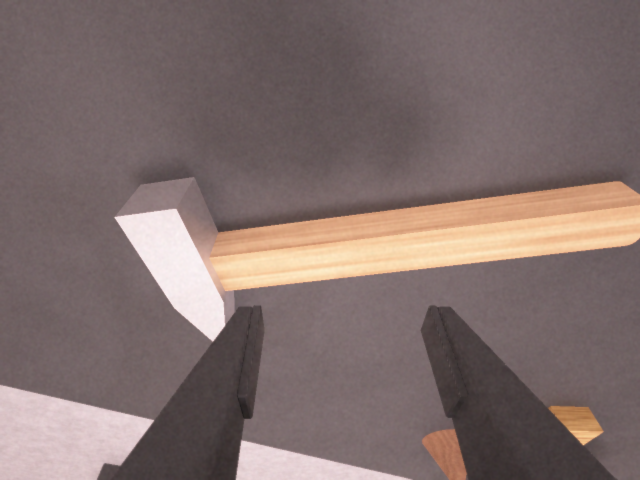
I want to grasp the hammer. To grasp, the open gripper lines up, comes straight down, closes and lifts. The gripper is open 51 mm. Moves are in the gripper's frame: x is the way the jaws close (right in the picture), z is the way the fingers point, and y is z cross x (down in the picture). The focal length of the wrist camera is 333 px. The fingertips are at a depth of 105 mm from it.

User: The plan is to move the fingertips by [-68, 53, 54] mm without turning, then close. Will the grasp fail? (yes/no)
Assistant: no

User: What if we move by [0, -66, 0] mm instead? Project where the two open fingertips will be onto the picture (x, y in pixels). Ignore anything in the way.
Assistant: [232, 99] and [497, 103]

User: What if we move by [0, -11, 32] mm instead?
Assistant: [270, 228] and [408, 229]

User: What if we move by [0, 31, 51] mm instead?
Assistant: [281, 274] and [384, 274]

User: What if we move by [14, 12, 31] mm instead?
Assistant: [309, 274] and [432, 275]
